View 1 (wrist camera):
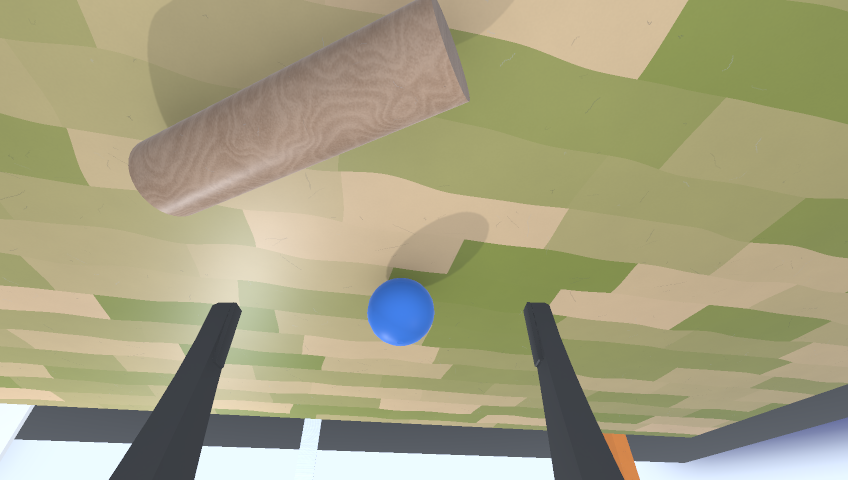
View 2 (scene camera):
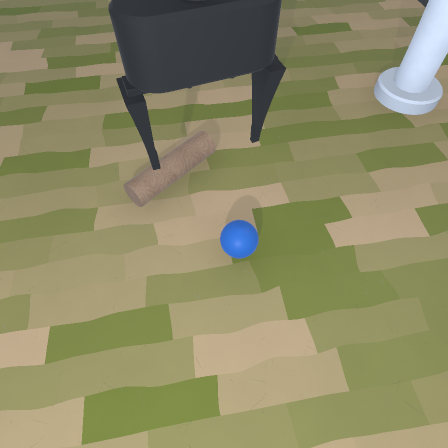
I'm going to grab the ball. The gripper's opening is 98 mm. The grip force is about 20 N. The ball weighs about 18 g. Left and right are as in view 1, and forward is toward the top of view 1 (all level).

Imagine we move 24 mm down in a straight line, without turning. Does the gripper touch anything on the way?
No.
